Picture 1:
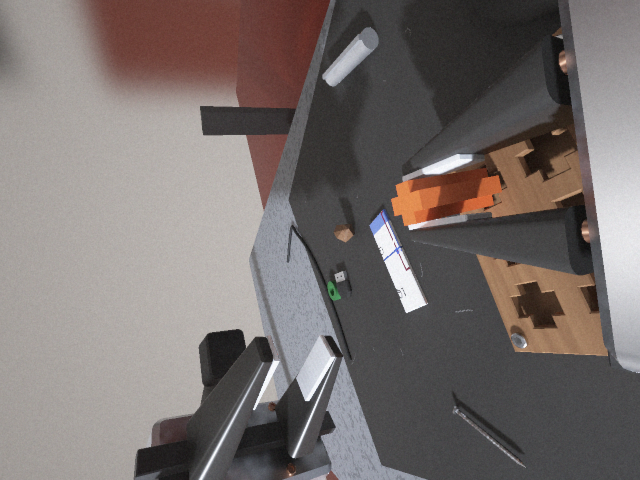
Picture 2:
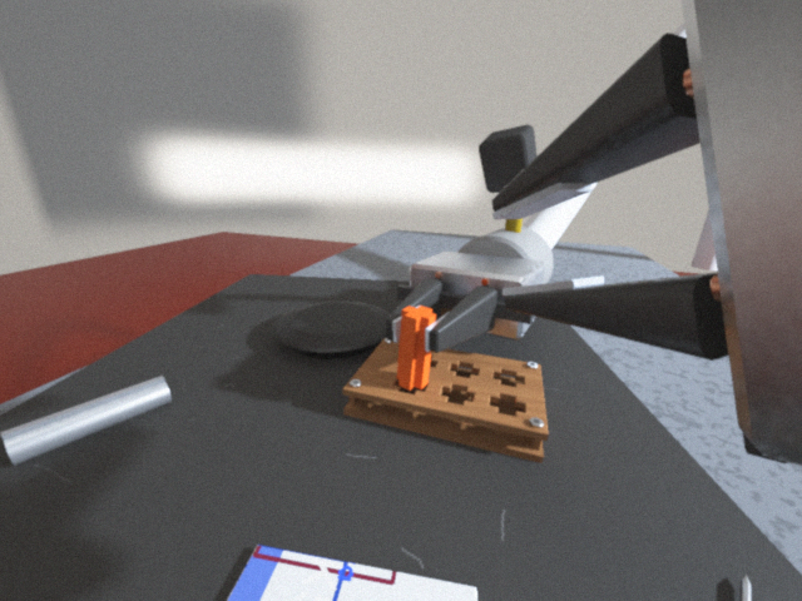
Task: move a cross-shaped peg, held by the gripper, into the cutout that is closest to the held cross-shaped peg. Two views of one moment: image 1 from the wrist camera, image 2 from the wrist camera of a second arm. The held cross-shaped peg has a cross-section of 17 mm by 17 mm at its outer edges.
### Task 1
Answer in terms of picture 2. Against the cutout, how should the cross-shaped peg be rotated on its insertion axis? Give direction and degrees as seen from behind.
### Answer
Anticlockwise 15°
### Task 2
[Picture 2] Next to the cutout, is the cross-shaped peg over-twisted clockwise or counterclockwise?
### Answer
clockwise
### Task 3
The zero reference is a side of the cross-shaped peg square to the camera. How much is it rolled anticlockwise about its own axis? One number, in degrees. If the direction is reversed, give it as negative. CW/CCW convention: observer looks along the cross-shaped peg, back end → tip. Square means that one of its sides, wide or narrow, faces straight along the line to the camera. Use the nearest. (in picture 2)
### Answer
-28
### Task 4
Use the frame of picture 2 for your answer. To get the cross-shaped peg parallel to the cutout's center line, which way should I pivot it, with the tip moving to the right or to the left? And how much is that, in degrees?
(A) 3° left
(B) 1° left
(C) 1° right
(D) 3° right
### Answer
D
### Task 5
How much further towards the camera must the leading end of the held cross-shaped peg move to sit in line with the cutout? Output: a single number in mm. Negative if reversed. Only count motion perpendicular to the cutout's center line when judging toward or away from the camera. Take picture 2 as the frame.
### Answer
0.4
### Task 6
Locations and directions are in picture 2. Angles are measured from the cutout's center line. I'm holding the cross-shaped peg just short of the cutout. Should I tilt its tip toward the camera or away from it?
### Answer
Toward the camera.
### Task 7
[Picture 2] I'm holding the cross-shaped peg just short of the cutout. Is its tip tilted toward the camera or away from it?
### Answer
Away from the camera.
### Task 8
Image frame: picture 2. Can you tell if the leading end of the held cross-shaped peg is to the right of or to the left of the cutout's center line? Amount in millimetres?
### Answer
right, 0.5 mm
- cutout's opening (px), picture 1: [483, 187]
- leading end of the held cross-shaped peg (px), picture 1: [482, 188]
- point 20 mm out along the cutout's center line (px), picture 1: [452, 191]
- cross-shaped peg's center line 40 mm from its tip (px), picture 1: [415, 202]
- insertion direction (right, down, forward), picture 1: [0.91, -0.16, 0.39]
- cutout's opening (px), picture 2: [411, 383]
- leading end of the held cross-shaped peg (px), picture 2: [412, 380]
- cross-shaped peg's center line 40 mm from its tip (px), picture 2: [418, 320]
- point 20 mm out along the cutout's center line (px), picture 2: [412, 354]
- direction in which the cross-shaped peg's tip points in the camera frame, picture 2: [-0.07, 0.92, 0.38]
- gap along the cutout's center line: 1.7 mm
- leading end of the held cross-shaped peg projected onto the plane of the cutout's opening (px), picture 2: [411, 383]
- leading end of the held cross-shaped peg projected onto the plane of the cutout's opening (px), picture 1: [485, 187]
